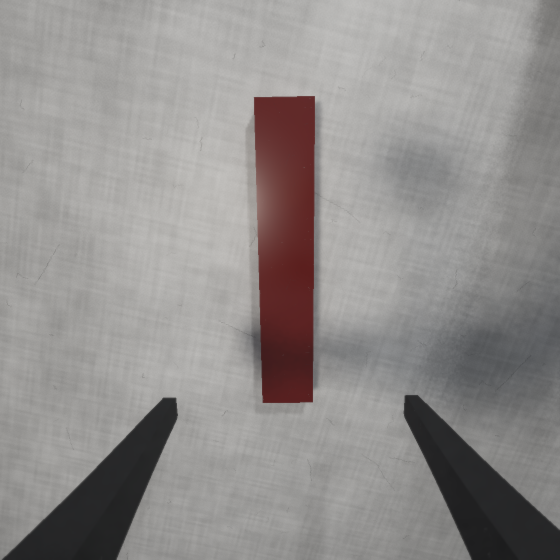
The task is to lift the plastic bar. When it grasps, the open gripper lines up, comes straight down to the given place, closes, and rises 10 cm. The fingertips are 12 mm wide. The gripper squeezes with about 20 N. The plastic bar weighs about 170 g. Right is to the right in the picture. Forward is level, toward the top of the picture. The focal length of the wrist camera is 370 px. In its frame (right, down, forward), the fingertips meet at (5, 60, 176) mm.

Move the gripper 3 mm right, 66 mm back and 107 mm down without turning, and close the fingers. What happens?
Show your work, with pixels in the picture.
Open fingertips: (224, 404) and (359, 402)
Their height above the table: 5 mm
Way in: clear.
Between the pads: nothing. They close 7 mm to the side of it.
Answer: The fingers miss it, and close on air.
